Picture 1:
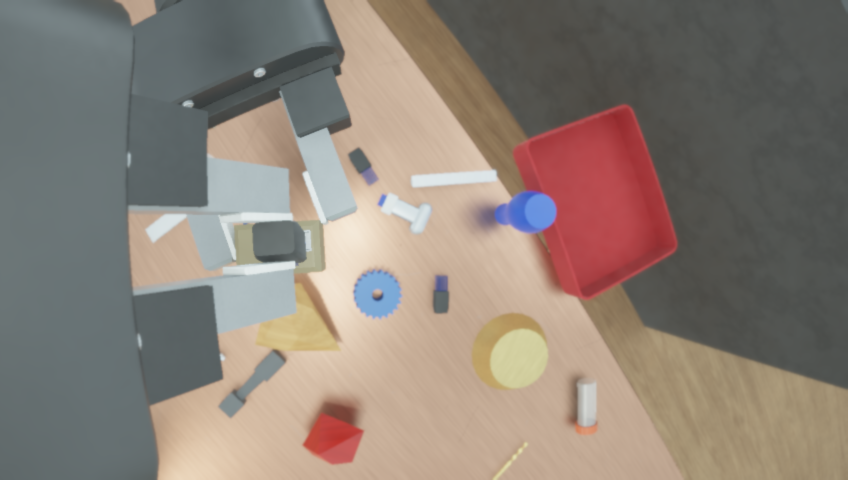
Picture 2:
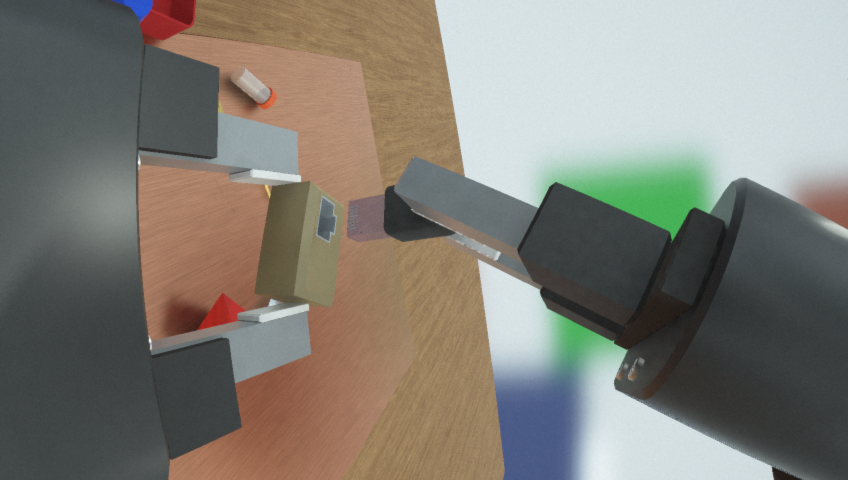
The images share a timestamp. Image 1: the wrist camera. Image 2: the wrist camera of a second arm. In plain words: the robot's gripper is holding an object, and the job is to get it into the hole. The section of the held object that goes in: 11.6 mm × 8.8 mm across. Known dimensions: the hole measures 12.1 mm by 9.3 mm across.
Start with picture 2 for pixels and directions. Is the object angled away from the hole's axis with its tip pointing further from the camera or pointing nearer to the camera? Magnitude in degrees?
further, 7°
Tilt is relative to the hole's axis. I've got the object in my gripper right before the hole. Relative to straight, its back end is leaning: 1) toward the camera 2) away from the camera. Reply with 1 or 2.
1
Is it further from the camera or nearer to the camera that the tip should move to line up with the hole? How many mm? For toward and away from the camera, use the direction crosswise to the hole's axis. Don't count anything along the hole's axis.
nearer, 3.6 mm
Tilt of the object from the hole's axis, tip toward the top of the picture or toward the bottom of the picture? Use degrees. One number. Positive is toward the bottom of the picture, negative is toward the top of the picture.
6
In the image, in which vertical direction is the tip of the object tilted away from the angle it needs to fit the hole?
Down
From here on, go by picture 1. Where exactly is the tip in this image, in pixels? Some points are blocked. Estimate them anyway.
(291, 251)
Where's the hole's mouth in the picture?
(294, 241)
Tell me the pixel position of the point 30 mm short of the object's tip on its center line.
(277, 241)
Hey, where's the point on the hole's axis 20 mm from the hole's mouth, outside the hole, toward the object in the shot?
(284, 242)
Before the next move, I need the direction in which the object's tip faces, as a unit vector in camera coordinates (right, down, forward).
[-0.14, 0.15, 0.98]
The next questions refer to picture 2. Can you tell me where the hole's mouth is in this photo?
(325, 219)
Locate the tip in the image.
(353, 221)
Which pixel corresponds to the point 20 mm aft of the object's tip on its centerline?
(408, 212)
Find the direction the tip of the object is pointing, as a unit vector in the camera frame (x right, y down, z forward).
[-0.89, 0.13, 0.45]
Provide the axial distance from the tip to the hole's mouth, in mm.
8.0 mm
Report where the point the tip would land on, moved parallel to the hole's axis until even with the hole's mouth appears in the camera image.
(331, 223)
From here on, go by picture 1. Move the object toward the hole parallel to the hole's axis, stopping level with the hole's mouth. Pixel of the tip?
(295, 251)
